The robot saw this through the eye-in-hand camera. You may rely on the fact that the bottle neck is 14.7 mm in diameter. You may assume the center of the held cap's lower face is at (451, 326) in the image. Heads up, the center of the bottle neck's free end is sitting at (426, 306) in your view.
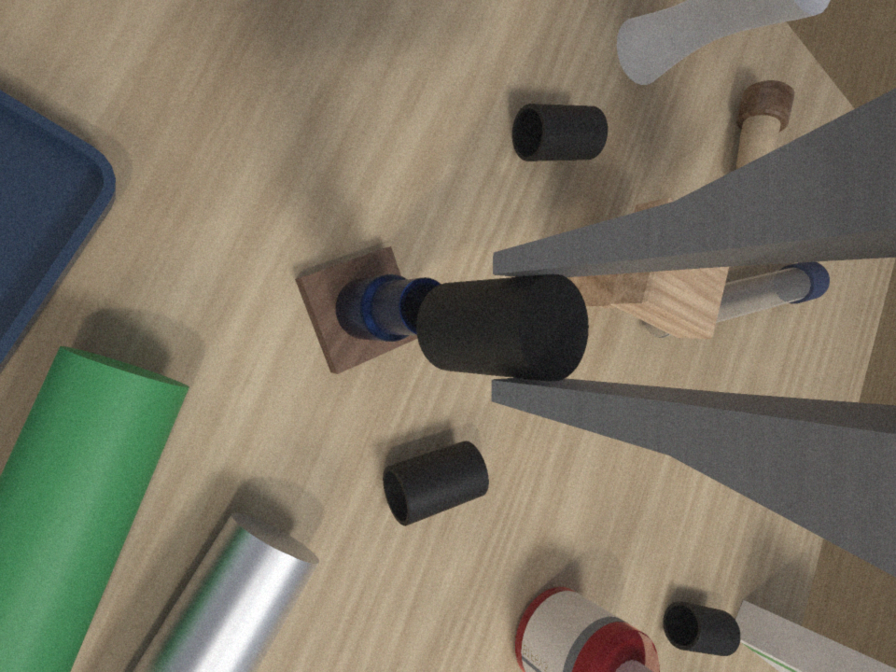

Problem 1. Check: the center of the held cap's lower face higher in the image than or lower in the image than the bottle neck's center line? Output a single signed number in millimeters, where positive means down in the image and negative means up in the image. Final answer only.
4.7
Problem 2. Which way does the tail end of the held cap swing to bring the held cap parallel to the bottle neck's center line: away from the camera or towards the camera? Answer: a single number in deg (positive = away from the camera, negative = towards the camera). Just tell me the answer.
-10
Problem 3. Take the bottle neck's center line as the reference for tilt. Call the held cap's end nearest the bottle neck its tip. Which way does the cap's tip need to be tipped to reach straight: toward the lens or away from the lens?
Away from the lens, by 10°.
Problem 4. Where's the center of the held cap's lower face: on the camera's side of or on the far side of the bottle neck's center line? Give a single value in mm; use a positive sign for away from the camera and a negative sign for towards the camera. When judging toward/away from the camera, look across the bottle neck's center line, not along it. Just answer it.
-3.4
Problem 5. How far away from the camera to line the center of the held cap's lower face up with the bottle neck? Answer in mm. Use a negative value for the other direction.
3.4
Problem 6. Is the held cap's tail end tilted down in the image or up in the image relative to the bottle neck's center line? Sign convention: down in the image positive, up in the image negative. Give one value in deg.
0
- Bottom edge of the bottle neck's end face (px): (426, 336)
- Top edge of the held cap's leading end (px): (450, 282)
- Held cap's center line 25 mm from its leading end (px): (537, 327)
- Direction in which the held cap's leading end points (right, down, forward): [-0.64, -0.02, 0.77]
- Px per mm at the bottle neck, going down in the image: 4.0
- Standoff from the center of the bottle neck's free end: 18.3 mm
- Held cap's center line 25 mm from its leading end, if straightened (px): (519, 328)
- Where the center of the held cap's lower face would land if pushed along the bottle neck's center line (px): (414, 325)
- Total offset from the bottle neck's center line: 5.8 mm
